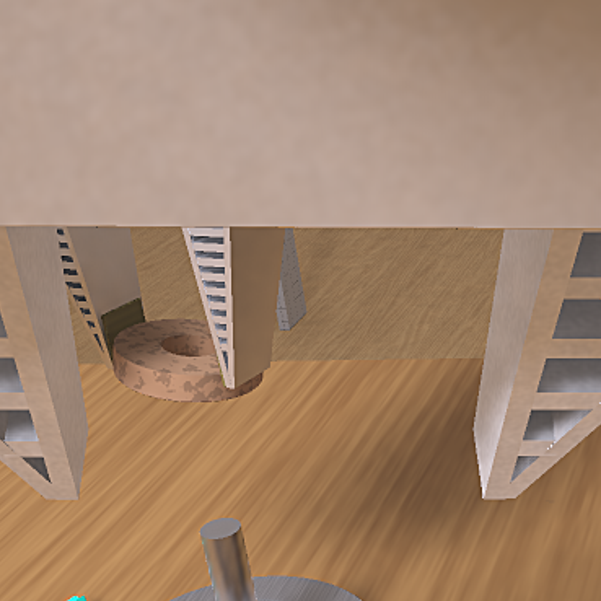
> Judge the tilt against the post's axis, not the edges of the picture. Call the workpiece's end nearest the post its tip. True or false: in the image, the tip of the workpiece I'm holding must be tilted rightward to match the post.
True
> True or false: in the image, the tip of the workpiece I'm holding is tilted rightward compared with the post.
False
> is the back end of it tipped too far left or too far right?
right
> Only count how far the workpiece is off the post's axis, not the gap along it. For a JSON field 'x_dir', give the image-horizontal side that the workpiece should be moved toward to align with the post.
left
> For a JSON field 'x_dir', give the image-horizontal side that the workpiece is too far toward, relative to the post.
right
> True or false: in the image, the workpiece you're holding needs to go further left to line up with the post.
True
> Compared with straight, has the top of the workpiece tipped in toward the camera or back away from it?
It has tipped 4 degrees in toward the camera.
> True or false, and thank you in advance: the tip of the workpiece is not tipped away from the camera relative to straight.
False
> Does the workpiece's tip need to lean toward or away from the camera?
It needs to lean toward the camera.
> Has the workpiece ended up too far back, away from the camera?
Yes
